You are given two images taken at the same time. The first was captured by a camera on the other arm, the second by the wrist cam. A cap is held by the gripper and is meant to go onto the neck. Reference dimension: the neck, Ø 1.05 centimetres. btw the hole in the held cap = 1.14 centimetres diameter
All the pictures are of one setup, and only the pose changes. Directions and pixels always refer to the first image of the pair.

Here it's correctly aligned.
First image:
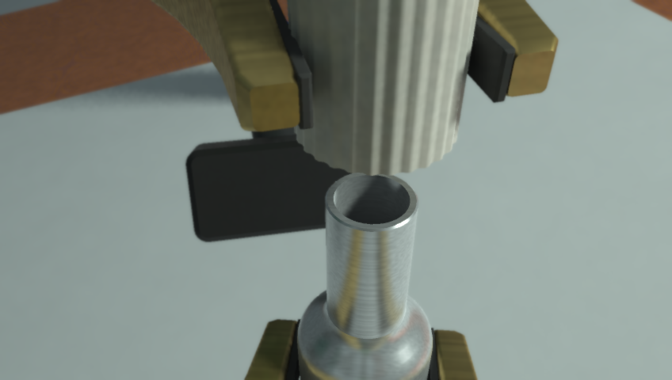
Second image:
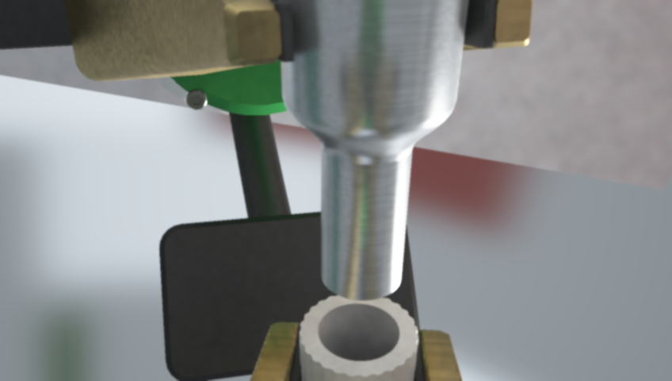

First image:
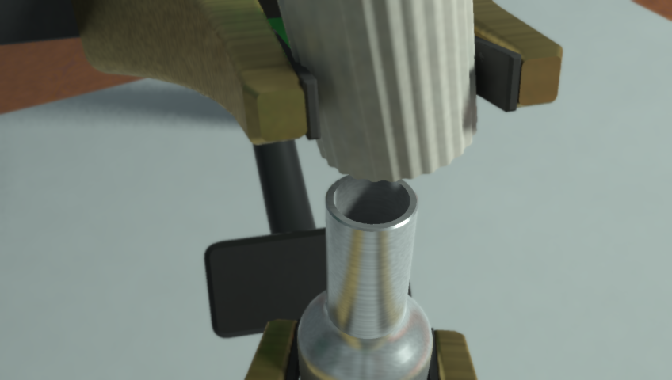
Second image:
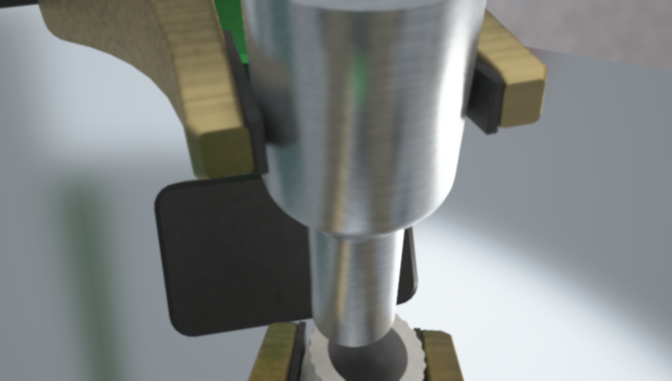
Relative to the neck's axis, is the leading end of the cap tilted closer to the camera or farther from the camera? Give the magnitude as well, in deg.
4 deg farther
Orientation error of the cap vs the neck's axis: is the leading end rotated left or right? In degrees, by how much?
11 deg right
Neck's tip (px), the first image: (371, 198)
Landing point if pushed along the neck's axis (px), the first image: (390, 194)

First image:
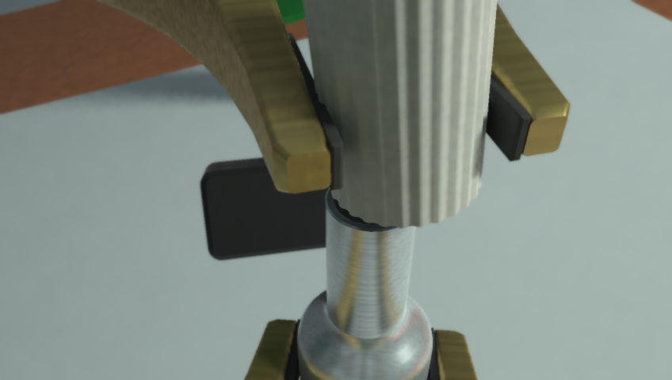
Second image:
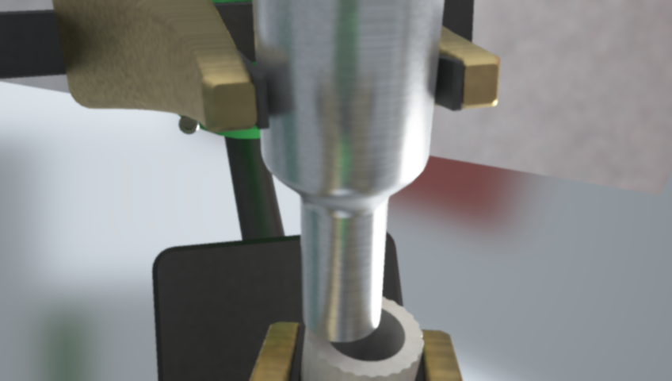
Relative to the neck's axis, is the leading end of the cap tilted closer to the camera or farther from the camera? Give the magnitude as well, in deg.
2 deg farther
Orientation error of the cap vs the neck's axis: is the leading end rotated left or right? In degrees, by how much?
5 deg right
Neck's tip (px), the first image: (371, 198)
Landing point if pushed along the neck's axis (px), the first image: (401, 198)

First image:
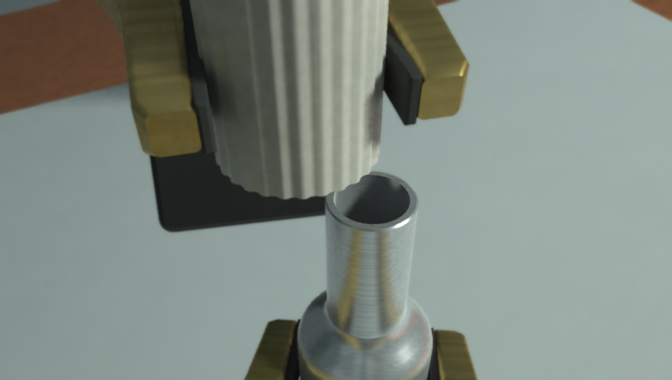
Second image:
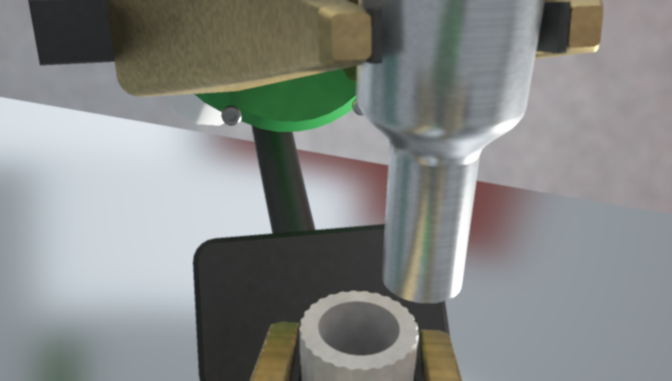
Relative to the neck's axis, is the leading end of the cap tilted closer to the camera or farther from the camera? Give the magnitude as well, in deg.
0 deg
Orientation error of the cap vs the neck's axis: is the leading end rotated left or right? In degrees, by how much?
0 deg
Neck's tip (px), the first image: (371, 198)
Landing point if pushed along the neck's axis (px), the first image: (301, 207)

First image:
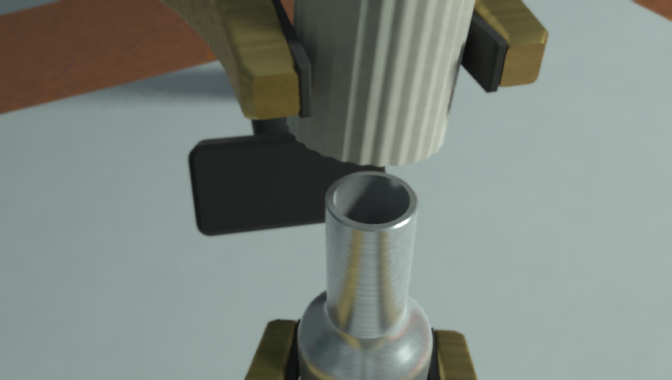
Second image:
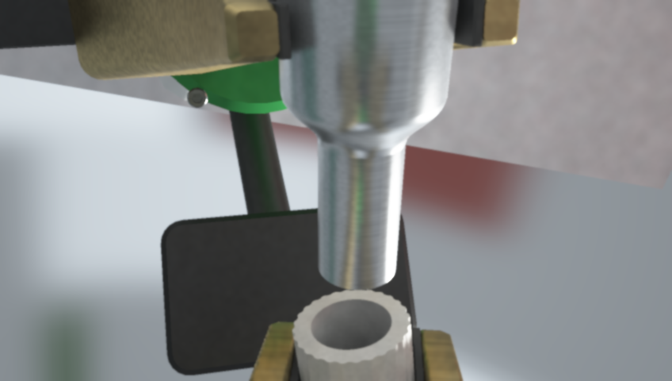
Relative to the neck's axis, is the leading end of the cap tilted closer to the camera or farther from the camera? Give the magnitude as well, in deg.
7 deg closer
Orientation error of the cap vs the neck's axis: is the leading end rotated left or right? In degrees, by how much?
5 deg left
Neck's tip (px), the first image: (371, 198)
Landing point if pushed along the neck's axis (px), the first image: (362, 188)

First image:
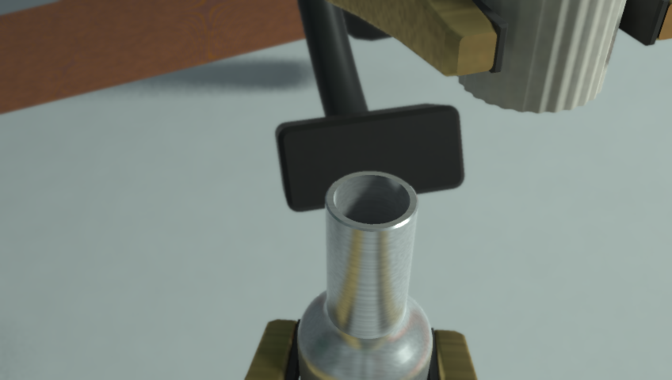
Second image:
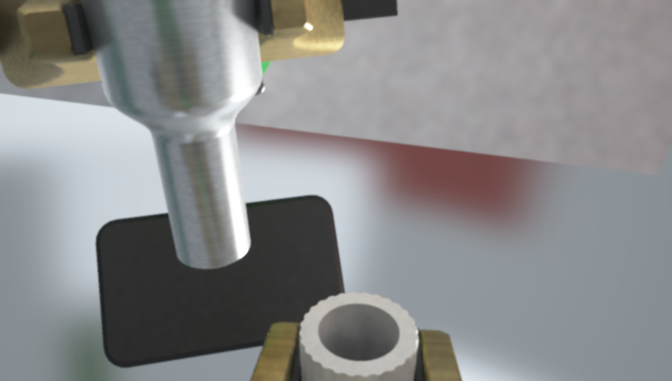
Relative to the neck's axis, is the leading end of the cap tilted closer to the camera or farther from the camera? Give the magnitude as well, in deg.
1 deg farther
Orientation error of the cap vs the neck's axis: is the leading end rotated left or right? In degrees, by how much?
3 deg right
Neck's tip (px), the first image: (371, 198)
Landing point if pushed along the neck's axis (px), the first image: (512, 139)
